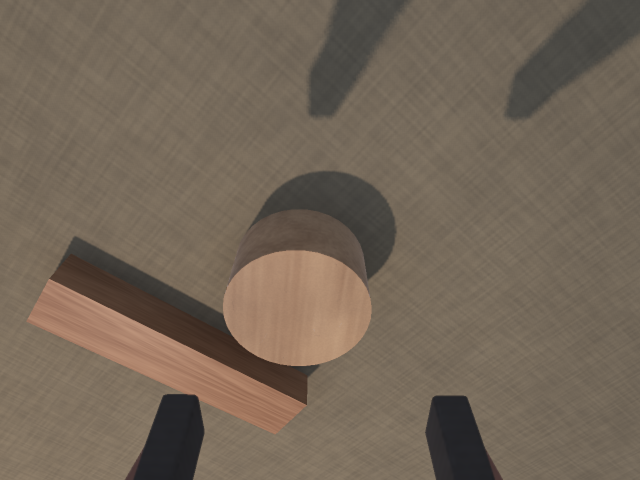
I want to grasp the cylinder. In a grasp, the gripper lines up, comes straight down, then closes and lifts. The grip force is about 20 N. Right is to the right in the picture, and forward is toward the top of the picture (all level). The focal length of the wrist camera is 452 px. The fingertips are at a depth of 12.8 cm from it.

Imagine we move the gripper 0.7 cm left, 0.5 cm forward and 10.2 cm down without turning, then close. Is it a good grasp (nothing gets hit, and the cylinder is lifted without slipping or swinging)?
No

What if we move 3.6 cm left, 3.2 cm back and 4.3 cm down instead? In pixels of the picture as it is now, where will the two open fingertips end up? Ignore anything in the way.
[147, 376] and [306, 377]
